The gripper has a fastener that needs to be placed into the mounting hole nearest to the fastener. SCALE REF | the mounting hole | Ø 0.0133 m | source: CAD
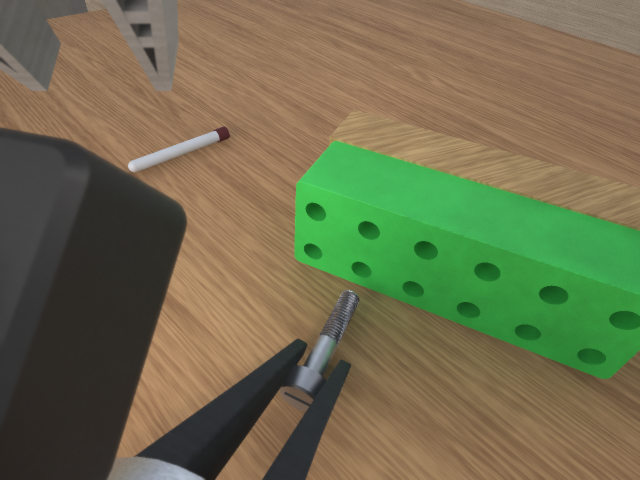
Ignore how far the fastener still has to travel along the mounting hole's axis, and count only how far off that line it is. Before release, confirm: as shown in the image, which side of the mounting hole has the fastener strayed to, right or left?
Right
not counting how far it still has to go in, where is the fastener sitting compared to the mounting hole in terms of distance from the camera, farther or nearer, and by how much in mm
farther, 3.9 mm
